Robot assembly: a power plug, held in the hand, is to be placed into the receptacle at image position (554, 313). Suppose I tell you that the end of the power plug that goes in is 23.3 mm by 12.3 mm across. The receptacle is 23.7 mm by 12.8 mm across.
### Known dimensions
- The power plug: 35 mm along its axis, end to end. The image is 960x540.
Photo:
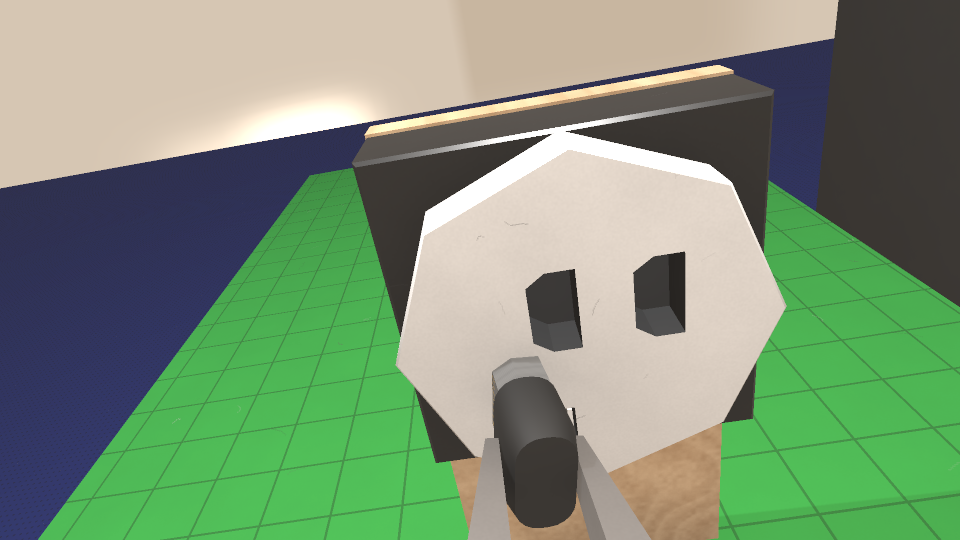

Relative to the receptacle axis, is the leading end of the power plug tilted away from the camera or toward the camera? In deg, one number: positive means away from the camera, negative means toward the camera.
6
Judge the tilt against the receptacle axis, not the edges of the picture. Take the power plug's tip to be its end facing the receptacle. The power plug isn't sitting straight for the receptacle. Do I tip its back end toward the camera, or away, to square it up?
Away
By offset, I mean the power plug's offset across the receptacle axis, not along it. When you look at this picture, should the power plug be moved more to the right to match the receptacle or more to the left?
right
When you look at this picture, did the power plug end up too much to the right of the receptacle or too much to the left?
left
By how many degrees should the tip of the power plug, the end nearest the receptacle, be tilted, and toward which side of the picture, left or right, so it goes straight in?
8° to the right
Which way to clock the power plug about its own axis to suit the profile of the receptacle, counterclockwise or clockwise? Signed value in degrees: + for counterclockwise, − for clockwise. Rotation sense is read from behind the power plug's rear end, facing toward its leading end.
9
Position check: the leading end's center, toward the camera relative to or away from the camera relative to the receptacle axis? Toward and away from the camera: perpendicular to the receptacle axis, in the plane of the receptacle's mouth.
away
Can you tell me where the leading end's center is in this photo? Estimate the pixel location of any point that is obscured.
(514, 395)
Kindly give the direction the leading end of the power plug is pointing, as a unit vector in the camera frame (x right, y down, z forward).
[-0.14, -0.34, 0.93]
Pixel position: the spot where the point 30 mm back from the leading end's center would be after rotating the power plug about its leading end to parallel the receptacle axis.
(524, 482)
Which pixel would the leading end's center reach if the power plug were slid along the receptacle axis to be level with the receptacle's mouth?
(514, 390)
